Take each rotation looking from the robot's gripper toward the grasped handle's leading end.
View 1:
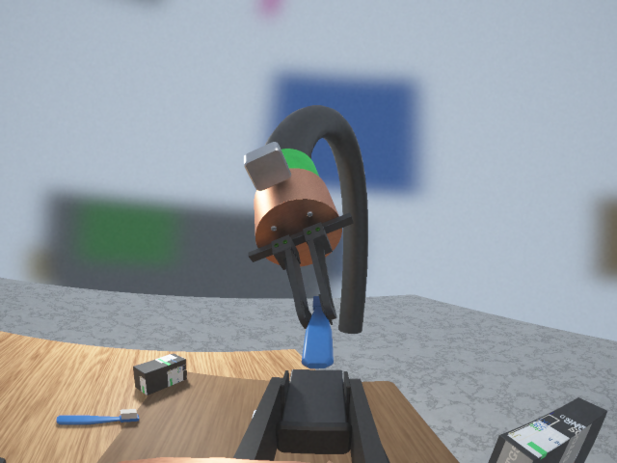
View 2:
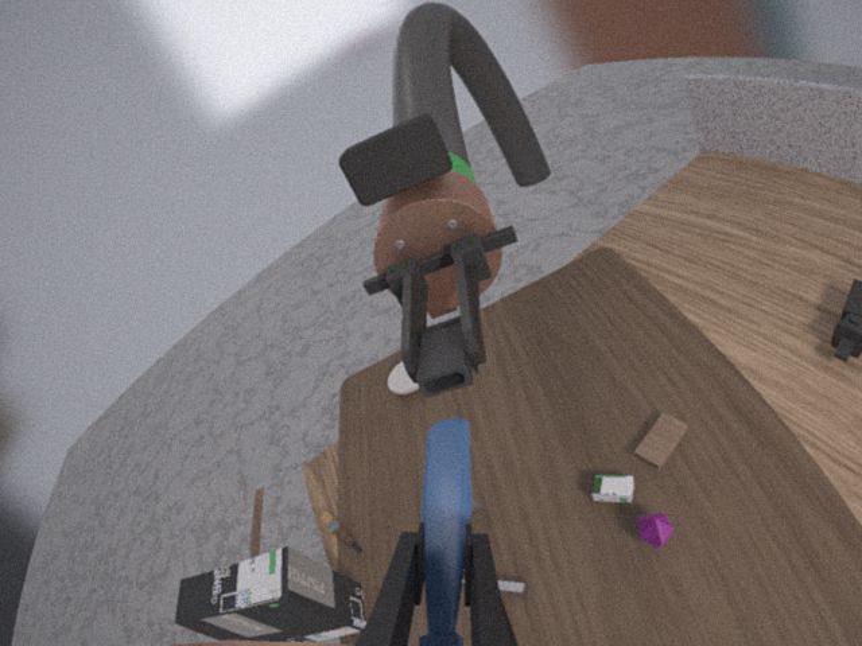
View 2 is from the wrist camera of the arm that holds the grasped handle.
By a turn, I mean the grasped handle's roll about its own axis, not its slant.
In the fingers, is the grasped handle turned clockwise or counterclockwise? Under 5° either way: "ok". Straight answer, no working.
counterclockwise
